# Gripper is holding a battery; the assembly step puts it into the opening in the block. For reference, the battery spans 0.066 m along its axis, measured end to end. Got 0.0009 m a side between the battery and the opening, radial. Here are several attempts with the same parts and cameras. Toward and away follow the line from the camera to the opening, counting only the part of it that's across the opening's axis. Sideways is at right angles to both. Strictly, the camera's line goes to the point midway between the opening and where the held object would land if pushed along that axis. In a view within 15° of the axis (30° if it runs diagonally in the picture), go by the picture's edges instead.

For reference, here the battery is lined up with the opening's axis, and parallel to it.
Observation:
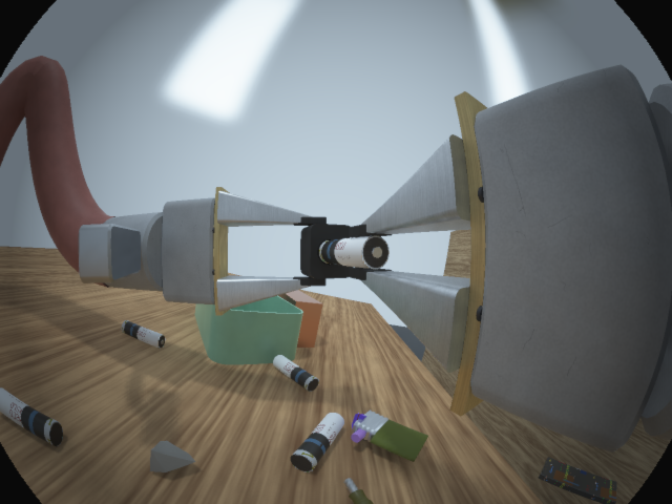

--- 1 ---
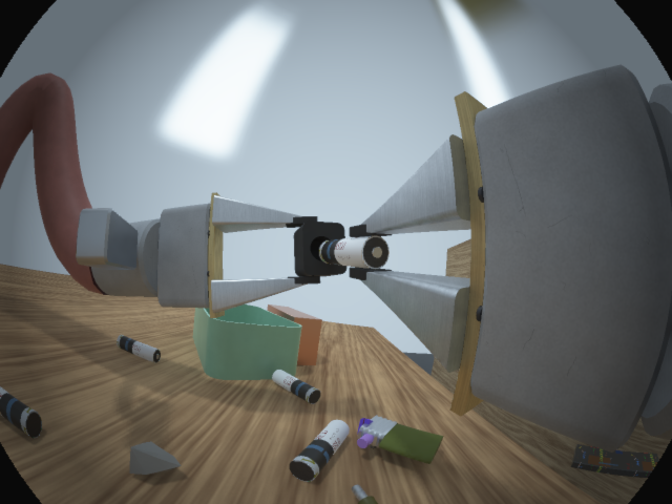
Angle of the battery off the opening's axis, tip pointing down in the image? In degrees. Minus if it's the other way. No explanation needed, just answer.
-8.0
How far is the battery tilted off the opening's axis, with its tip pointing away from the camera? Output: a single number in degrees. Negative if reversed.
3.4
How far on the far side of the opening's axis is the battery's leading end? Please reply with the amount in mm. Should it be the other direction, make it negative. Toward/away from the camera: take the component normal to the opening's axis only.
3.1
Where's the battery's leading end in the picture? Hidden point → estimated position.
(329, 252)
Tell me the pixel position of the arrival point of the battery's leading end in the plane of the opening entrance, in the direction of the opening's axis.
(327, 252)

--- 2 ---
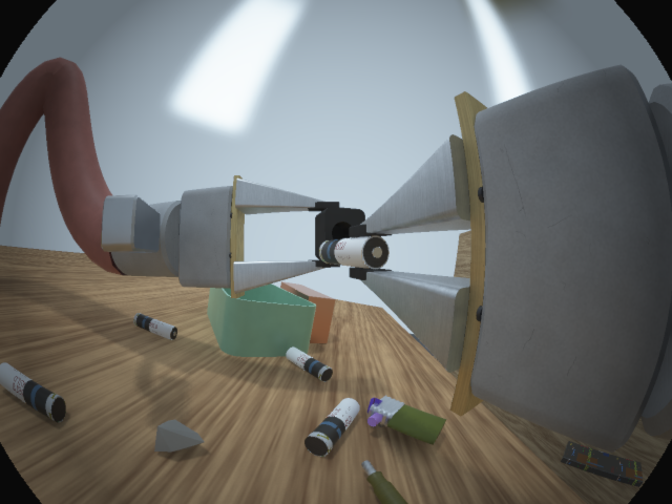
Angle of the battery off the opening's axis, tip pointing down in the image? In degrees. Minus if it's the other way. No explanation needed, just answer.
-3.0
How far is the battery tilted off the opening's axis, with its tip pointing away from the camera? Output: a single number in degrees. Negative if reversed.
-1.7
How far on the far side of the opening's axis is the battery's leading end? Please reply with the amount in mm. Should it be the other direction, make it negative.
-15.9
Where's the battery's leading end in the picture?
(329, 252)
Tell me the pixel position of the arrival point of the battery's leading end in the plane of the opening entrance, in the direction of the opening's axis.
(328, 252)

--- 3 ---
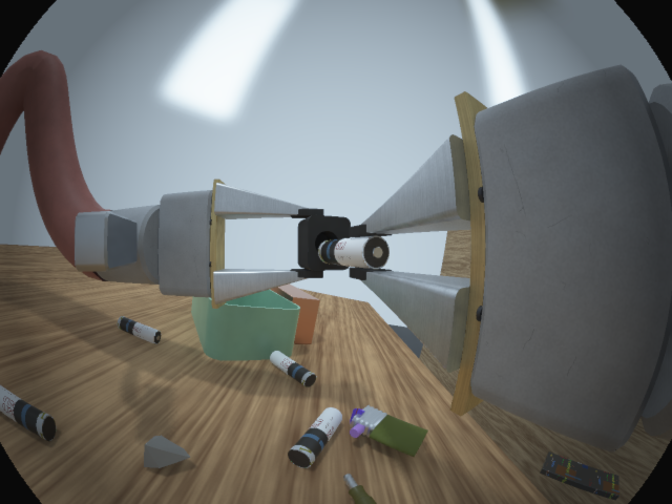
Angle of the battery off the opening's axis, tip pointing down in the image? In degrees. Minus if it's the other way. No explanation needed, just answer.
0.0
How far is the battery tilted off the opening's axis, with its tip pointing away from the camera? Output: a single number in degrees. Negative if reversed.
0.0
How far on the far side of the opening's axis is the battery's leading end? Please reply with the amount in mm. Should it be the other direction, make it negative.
1.3
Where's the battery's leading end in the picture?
(329, 252)
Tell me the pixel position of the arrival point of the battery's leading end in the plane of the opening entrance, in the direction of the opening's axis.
(328, 252)

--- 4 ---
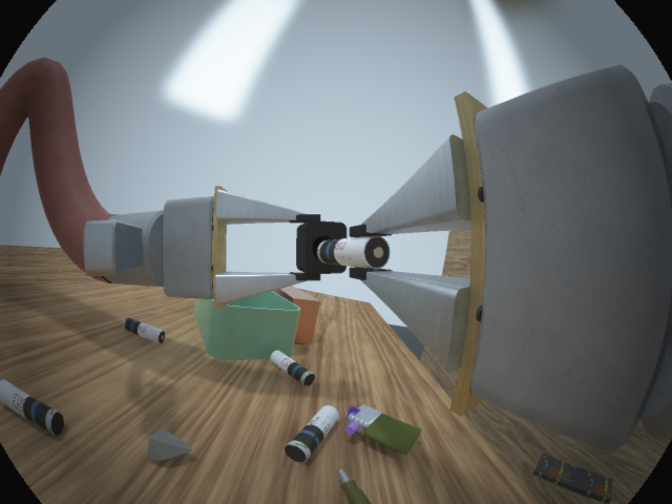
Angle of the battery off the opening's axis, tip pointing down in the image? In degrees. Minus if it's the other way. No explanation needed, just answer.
0.0
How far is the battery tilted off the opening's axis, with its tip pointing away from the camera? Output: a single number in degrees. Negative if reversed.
-2.0
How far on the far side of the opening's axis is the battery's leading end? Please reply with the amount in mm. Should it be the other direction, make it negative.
0.2
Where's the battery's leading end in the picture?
(328, 252)
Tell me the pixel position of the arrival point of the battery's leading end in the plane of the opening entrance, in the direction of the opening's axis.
(324, 252)

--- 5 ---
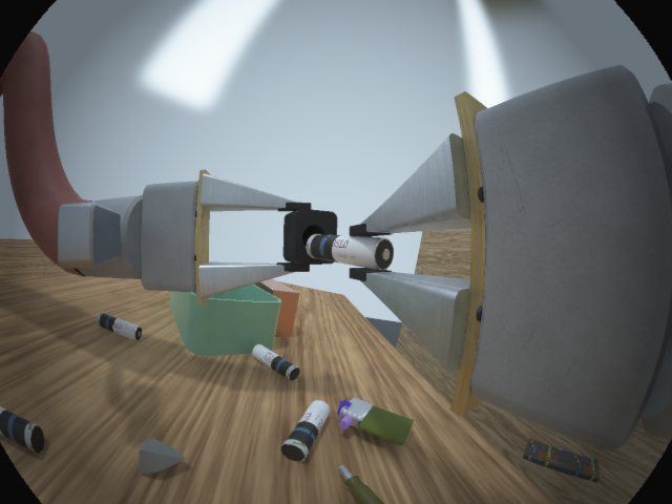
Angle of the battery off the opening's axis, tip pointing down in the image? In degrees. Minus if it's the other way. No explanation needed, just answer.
-2.8
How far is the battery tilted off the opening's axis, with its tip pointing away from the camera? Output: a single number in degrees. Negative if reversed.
-9.1
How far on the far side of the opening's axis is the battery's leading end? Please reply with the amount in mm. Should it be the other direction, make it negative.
-1.6
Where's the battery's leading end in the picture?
(316, 246)
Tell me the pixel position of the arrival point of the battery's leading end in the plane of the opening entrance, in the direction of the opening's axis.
(312, 246)

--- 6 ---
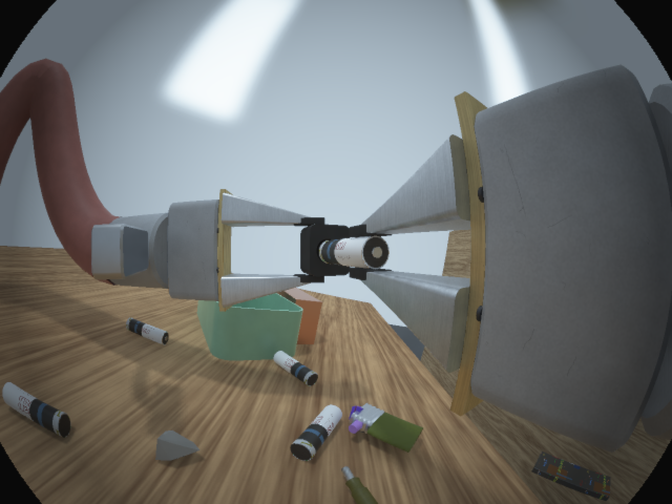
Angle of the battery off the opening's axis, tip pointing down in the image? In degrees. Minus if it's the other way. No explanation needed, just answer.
0.0
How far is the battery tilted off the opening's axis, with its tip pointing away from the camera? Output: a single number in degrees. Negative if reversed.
0.0
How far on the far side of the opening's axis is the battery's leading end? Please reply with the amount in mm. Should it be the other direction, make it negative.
-2.8
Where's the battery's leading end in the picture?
(329, 252)
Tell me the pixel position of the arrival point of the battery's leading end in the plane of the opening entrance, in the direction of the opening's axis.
(324, 252)

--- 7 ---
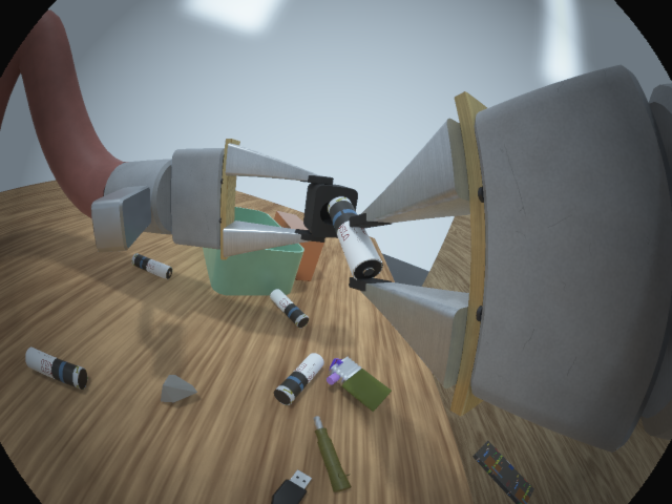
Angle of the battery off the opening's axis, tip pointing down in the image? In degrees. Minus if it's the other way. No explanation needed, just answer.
-20.9
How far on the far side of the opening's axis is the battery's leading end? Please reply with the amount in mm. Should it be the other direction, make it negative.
-3.3
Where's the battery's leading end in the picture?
(339, 207)
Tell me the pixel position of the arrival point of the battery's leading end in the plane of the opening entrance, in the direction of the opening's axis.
(333, 203)
